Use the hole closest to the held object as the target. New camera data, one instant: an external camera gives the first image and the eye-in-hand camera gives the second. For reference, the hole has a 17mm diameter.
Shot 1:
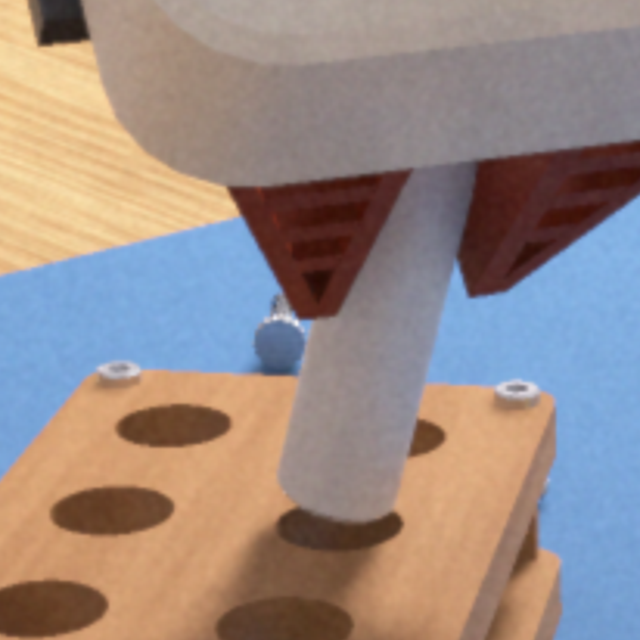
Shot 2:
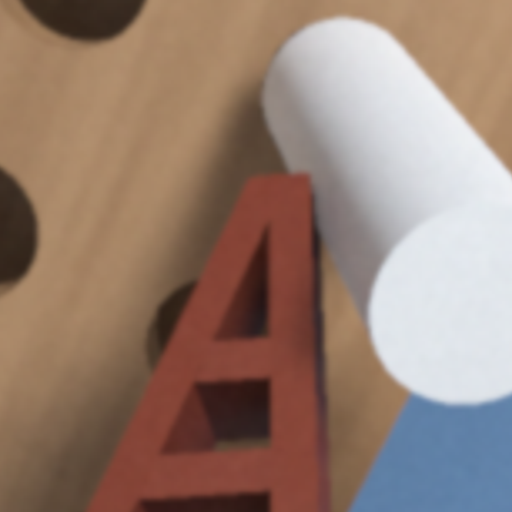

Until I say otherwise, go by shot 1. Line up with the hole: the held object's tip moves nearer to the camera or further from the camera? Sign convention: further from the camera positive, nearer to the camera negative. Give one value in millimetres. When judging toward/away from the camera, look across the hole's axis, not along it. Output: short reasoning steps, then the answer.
Tip at [334, 493], hole at [338, 524]
Gap along the axis ≈ 3.8 mm
Pushed straight in, it lands at [335, 521]
Its miss has a component of 3.5 px further from the camera
Scale that way ≈ 3.04 px/mm
Offset = 3.5 / 3.04 = 1.2 mm
=> -1.2

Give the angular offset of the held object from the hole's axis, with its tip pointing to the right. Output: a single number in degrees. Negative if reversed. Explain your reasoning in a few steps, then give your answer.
Tip at [334, 493]
30 mm back along its center line: [383, 289]
If it were straight, that would be at [325, 275]
The difference has a component of 57.8 px to the right
At about 7.73 px/mm, that's 57.8 / 7.73 = 7.5 mm
Its back end leans asin(7.5 / 30) = 14° that way, so its tip points to the left
=> -14

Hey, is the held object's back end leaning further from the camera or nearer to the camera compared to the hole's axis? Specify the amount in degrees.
6 deg nearer
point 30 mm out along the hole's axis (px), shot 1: [329, 306]
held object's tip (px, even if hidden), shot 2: [338, 93]
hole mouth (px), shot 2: [340, 99]
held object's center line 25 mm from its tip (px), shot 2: [389, 172]
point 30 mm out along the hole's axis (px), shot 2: [328, 146]
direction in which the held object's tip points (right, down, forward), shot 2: [-0.23, -0.44, 0.87]
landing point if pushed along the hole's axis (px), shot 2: [339, 88]
